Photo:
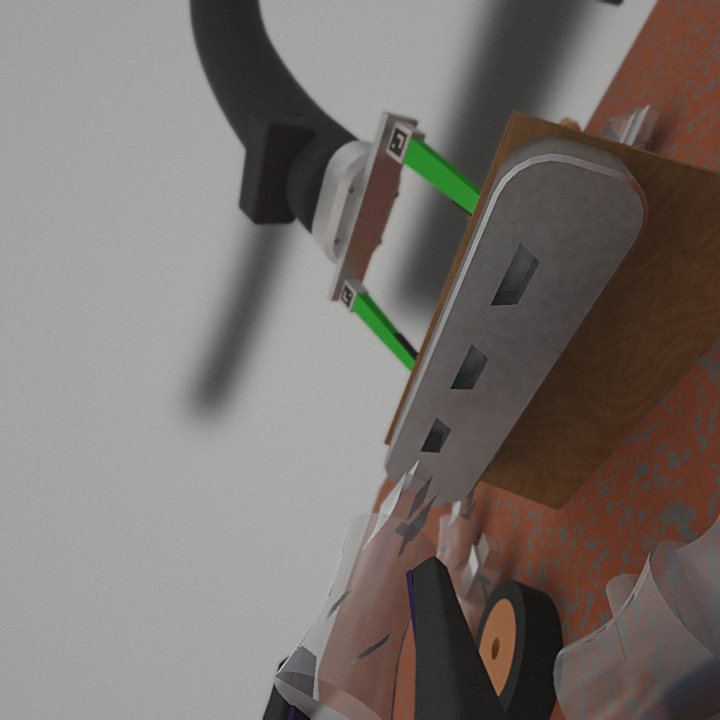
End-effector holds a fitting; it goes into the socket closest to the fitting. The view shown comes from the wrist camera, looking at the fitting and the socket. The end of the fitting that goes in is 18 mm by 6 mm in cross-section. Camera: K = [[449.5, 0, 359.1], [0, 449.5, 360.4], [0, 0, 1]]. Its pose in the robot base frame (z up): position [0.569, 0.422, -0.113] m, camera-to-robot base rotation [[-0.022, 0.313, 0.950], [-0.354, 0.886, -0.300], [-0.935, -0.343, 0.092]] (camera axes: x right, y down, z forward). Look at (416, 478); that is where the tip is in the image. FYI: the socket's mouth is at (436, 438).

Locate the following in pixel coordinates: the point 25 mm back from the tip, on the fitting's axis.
(390, 547)
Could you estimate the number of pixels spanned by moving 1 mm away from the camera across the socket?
2.0
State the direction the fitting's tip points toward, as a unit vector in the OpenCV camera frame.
[0.37, -0.54, 0.76]
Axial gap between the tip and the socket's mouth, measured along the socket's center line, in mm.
19.8 mm
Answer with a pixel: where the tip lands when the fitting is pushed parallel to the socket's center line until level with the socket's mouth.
(427, 433)
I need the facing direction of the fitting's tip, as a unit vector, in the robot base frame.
[0.54, -0.84, -0.09]
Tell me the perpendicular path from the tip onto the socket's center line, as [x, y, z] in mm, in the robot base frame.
[0.6, 0.4, -3.6]
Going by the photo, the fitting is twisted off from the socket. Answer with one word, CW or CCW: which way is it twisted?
CW
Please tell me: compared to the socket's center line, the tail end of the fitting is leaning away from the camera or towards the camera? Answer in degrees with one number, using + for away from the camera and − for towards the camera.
-1
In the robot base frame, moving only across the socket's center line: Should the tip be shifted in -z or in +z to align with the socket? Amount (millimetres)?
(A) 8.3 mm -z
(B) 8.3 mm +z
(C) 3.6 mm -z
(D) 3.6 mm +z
C
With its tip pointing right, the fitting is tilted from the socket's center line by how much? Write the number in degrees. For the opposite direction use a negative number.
5
